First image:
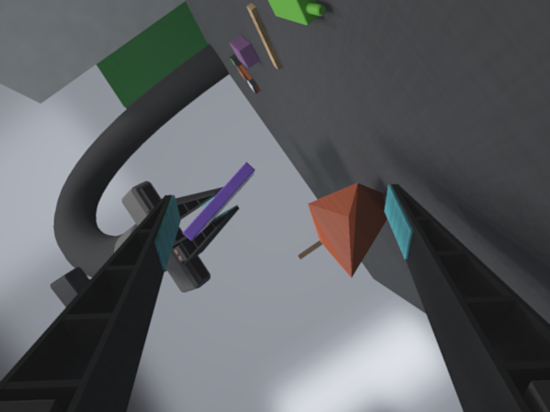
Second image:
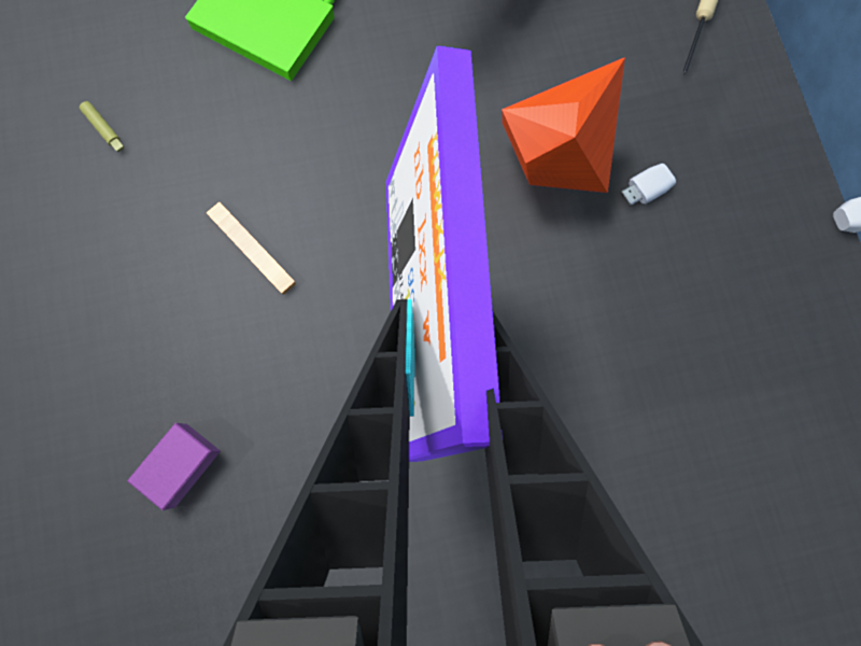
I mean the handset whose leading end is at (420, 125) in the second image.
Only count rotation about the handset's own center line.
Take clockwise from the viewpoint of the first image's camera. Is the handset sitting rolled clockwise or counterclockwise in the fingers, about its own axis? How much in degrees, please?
counterclockwise, 16 deg

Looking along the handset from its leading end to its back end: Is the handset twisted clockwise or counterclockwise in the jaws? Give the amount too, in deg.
counterclockwise, 16 deg

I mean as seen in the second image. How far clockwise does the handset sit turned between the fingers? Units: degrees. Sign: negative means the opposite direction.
16

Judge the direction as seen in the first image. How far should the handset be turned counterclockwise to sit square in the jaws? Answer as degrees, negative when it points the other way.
-16
